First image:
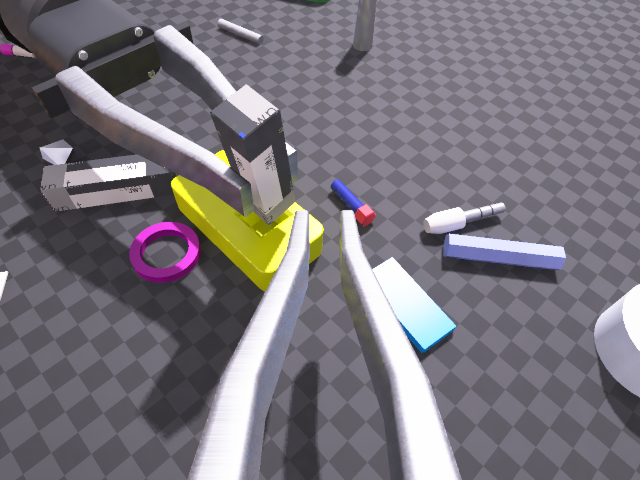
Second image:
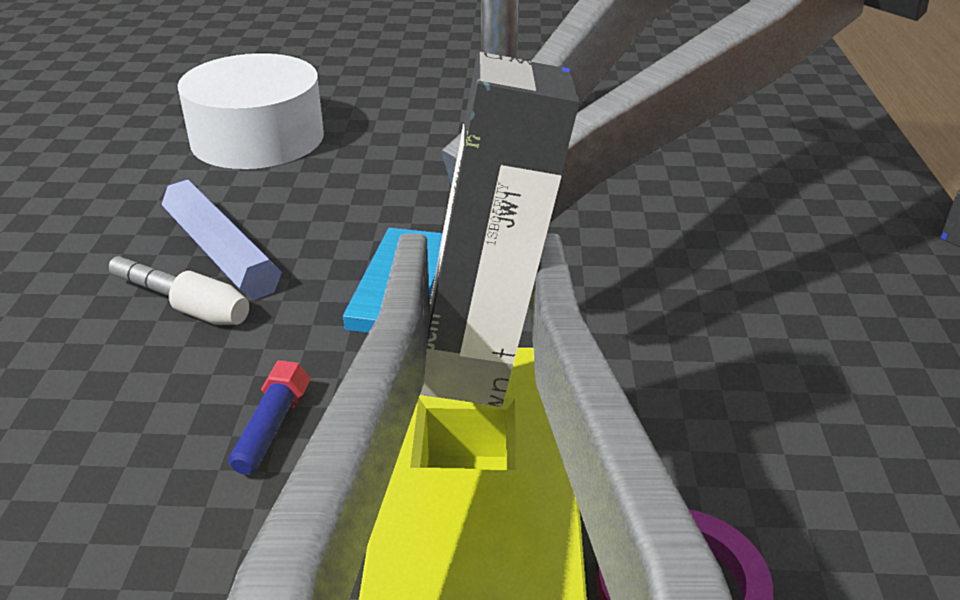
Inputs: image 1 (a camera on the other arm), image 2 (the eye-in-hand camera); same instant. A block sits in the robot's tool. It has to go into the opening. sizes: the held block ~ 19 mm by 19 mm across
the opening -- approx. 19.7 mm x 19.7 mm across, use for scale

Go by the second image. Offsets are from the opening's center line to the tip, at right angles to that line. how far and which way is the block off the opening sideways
1 mm left

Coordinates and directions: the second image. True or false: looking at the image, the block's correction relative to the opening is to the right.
True

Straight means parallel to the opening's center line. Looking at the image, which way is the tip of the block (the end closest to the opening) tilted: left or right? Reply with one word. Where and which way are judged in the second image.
left

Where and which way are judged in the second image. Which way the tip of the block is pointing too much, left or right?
It points too much to the left.

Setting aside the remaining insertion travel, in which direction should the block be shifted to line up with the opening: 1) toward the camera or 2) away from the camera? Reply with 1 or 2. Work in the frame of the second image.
1

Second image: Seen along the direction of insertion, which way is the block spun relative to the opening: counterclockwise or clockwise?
It's spun counterclockwise.

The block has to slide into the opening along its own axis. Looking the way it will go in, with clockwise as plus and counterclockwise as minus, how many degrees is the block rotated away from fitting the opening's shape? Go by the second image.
-2°

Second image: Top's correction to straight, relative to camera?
5° toward the camera.

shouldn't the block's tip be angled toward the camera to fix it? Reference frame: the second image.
no
